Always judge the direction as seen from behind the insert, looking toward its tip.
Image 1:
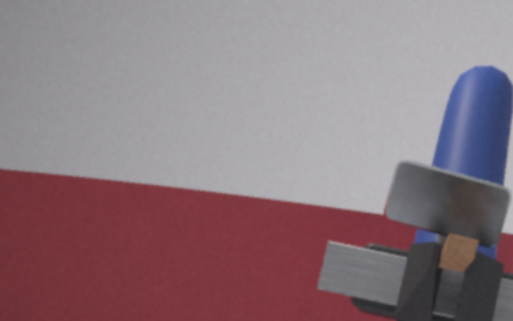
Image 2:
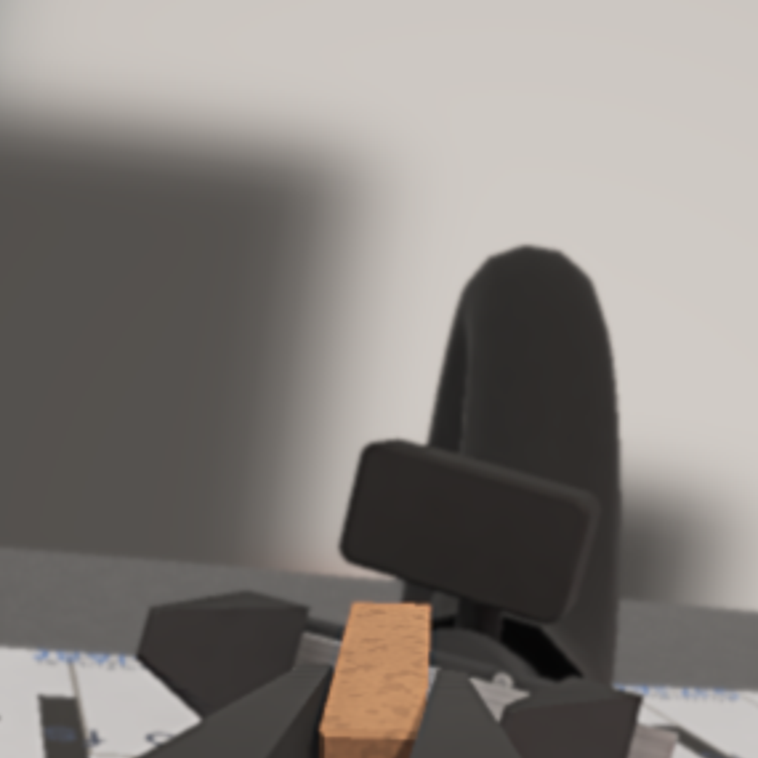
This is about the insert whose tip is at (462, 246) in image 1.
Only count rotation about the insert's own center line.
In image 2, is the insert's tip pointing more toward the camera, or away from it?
Away
